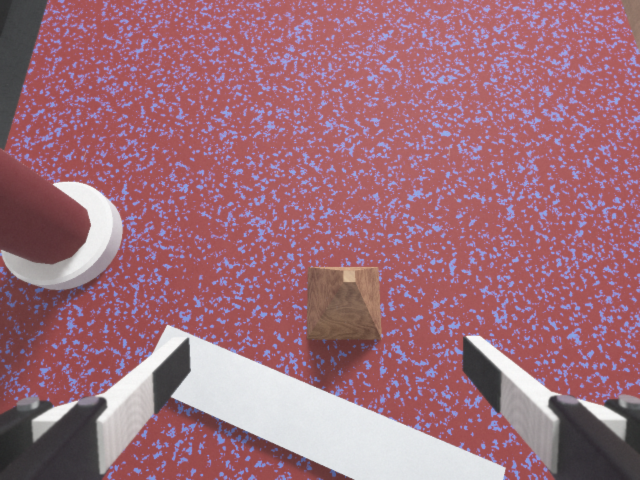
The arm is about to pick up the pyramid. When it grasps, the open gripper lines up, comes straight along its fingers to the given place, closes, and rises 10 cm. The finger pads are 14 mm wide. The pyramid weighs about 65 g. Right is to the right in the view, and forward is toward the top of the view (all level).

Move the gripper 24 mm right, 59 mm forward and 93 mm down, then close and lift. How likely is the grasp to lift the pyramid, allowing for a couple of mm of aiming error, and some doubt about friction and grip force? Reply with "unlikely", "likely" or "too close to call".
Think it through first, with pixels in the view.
Open fingertips: (281, 269) and (443, 268)
Their height above the table: 67 mm
Way in: clear.
The fingers overlap it by 21 mm from their tips.
Width at the pads: 18 mm
Once gripped, the pads press on it about 15° from head-on.
Weight: about 65 g
Center of mass: (344, 296)
The pads can hold that.
Answer: likely
